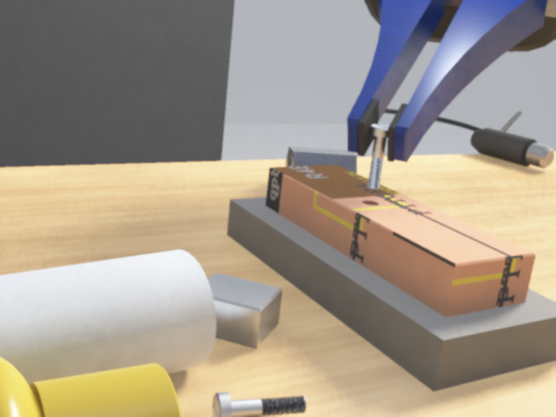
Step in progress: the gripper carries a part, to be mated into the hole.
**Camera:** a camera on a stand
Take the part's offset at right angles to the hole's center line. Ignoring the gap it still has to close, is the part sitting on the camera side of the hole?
No
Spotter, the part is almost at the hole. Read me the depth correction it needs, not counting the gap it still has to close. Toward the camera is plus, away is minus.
+3.6 mm
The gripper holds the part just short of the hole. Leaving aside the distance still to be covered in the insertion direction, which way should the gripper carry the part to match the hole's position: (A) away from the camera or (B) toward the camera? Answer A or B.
B
